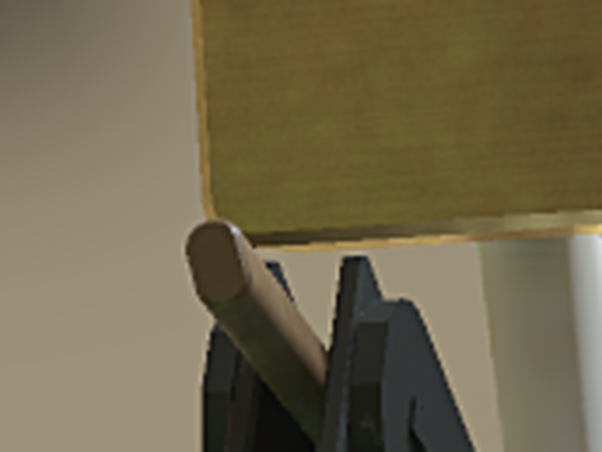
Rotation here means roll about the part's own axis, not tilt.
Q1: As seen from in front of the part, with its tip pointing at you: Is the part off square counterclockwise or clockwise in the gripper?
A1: Counterclockwise

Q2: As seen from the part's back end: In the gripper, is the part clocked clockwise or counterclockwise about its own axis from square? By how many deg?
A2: Clockwise, 17 degrees

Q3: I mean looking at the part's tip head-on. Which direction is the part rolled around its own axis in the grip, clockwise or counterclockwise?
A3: Counterclockwise
